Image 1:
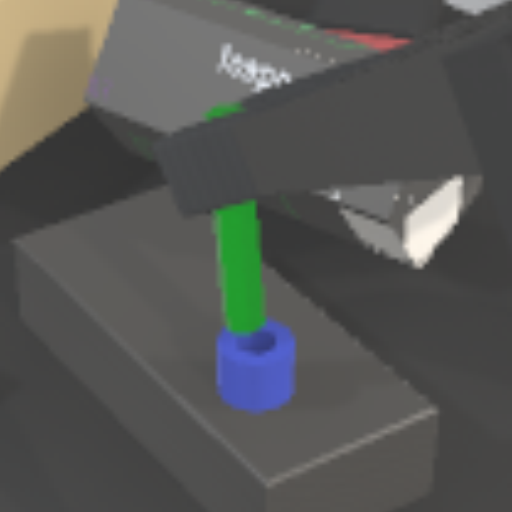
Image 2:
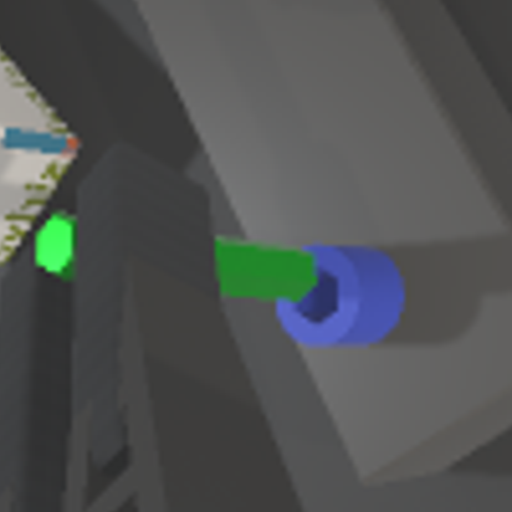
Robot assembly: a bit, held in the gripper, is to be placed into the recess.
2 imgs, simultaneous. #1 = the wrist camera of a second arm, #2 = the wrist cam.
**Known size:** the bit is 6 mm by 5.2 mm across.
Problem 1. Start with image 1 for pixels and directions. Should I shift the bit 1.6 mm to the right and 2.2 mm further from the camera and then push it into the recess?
No. That move goes the wrong way. Swing the bit's rear end 4° to the right and 3° nearer to the camera, pivoting on its tip. Twist it 11° clockwise, as seen from its rear end. Move the bit 1.6 mm to the right and 2.2 mm nearer to the camera. Then slide it straight in.
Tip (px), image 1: (244, 324)
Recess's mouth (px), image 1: (256, 341)
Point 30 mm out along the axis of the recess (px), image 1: (258, 153)
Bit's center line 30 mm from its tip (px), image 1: (227, 131)
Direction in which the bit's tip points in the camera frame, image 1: [0.08, 0.75, 0.66]
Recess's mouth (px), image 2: (316, 295)
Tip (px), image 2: (298, 273)
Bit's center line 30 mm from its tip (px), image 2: (77, 247)
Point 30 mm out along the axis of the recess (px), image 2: (115, 289)
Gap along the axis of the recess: 1.2 mm
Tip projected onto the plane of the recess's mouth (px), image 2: (305, 274)
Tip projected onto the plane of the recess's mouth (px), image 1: (244, 331)
